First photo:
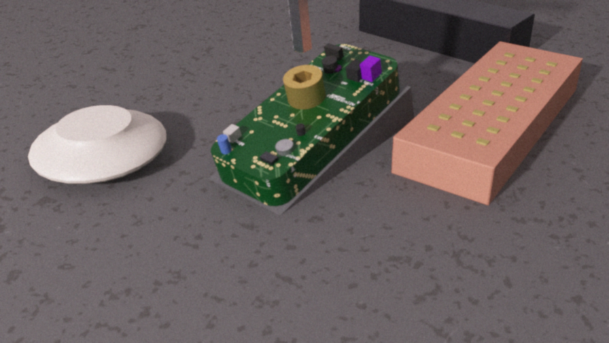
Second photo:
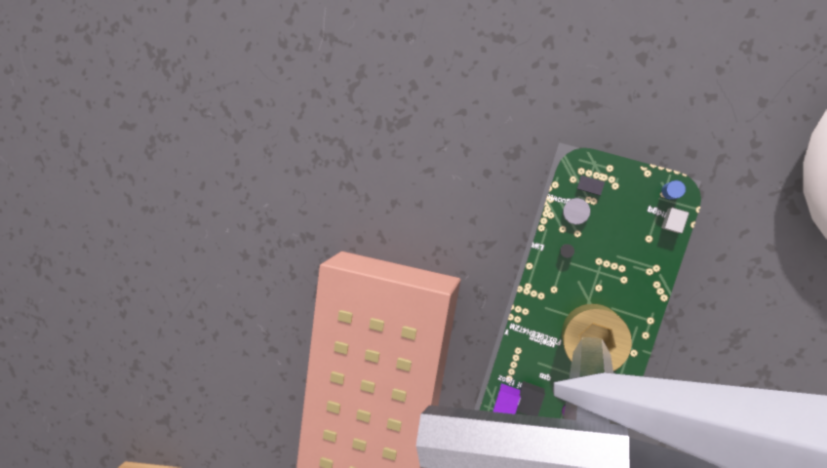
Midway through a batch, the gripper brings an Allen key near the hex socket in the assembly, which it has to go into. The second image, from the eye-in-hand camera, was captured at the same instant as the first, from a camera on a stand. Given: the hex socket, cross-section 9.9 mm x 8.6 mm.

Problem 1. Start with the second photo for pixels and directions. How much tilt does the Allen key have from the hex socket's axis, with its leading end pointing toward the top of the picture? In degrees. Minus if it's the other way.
0.5

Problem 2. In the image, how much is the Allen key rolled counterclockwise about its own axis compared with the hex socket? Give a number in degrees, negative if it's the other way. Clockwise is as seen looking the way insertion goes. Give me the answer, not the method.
16.4

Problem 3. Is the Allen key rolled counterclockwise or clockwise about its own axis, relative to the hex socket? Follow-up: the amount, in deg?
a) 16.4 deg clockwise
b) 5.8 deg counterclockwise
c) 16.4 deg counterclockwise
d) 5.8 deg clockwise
c

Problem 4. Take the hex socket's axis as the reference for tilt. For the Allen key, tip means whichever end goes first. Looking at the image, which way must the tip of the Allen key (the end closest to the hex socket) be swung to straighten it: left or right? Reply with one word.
left

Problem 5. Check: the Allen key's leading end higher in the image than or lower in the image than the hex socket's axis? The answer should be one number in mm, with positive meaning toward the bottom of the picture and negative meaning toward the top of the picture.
0.2

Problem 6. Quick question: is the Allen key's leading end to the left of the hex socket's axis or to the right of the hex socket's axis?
Left

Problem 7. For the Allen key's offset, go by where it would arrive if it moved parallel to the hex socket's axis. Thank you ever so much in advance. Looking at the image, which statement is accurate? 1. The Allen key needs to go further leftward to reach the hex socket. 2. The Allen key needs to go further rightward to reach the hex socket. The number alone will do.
2
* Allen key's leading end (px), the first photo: (302, 48)
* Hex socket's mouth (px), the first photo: (302, 76)
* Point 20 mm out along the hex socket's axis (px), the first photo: (294, 38)
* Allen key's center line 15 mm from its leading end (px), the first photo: (299, 18)
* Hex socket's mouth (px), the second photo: (597, 341)
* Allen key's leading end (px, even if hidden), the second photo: (591, 352)
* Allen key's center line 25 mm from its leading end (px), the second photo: (591, 376)
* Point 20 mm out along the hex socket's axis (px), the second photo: (605, 356)
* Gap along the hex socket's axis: 15.4 mm
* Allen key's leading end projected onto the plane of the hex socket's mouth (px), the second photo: (586, 341)
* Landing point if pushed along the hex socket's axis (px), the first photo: (308, 76)
